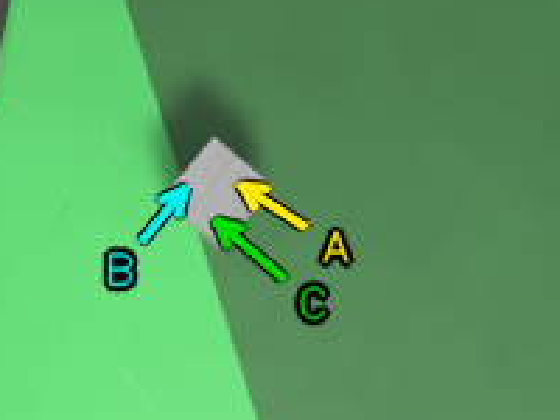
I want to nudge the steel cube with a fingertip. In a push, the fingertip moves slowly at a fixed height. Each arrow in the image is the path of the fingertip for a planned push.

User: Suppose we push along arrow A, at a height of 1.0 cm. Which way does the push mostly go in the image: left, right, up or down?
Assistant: left

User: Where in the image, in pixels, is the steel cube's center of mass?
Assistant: (217, 196)

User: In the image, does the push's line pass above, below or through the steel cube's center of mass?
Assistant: Above it

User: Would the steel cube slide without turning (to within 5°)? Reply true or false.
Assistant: false
